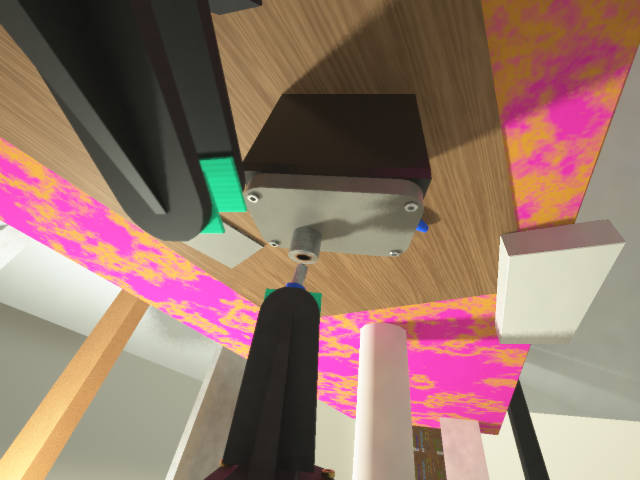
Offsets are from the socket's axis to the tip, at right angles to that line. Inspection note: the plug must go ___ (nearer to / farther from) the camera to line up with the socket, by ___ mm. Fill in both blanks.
Nearer to, 3.2 mm
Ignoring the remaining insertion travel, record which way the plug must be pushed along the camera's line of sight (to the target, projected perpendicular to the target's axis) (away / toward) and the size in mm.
Toward, 3.2 mm
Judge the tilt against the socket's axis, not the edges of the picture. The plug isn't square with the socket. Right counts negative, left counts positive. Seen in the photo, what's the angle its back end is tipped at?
7°
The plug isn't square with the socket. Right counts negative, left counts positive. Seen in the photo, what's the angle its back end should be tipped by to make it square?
-7°
